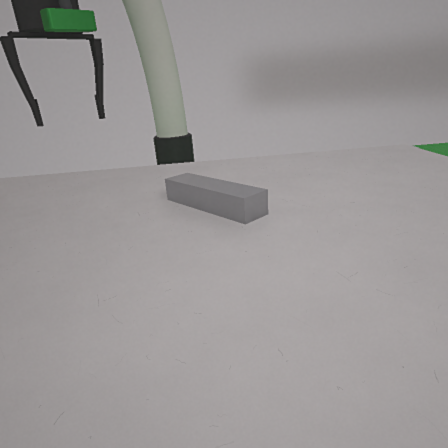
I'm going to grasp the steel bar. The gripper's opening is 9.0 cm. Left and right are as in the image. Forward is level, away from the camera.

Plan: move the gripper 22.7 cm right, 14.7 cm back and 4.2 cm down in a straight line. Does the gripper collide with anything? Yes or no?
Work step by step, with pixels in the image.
Path of the gripper's tip: (73, 122) to (219, 157)
Height above the table: 8.3 cm to 4.1 cm
Nothing is in the way.
Answer: No
